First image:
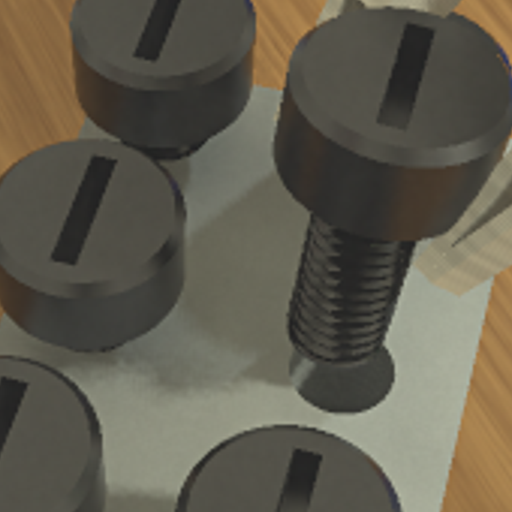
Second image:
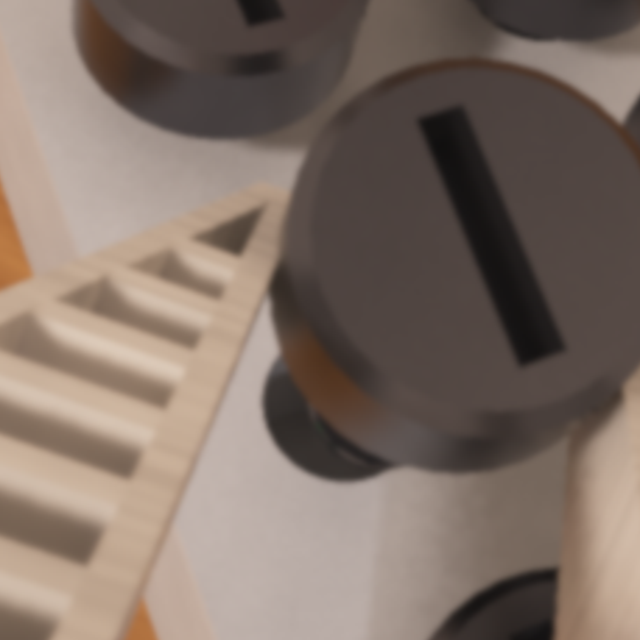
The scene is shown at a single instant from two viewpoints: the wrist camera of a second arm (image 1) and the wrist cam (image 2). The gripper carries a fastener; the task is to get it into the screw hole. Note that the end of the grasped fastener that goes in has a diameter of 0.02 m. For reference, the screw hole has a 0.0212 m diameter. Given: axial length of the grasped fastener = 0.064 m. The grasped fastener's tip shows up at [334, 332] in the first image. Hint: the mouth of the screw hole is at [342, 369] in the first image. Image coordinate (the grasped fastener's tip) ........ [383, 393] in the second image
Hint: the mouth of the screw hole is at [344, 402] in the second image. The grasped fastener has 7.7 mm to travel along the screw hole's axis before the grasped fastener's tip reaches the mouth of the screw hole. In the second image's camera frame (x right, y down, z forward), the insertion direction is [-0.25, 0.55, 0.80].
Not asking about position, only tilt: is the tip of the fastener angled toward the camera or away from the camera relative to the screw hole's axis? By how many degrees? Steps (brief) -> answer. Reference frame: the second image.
If it were straight, the fastener would be seen about 23° from end-on
It's seen about 16° from end-on
Its top leans 23 - 16 = 7° toward the camera, so its tip points away from the camera
So: away, 7°

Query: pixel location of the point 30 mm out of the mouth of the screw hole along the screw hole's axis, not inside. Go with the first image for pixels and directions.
[358, 278]

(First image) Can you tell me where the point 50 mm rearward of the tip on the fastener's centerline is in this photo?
[388, 140]

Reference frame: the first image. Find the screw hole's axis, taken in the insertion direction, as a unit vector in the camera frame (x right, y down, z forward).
[0.01, 0.49, 0.87]

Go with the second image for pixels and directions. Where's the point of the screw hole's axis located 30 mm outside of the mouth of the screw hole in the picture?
[384, 308]

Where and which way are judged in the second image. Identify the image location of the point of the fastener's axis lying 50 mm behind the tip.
[461, 275]

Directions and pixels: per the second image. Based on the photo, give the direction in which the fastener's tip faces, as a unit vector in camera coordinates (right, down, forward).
[-0.24, 0.44, 0.87]

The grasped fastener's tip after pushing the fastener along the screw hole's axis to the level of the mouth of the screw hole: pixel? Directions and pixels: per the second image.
[373, 415]

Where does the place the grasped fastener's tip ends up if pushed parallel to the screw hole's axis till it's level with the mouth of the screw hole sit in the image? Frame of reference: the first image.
[331, 354]

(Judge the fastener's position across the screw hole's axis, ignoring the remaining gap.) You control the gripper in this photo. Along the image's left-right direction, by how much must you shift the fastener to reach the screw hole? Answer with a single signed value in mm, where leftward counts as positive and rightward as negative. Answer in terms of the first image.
-2.6 mm

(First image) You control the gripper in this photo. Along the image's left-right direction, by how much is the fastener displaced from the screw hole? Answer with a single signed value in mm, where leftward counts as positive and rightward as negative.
+2.6 mm

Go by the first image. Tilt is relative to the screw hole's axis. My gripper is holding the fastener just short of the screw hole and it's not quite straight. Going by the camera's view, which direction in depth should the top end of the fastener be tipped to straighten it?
Toward the camera

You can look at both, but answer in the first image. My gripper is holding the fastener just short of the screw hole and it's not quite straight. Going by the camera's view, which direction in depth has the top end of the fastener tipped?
Away from the camera
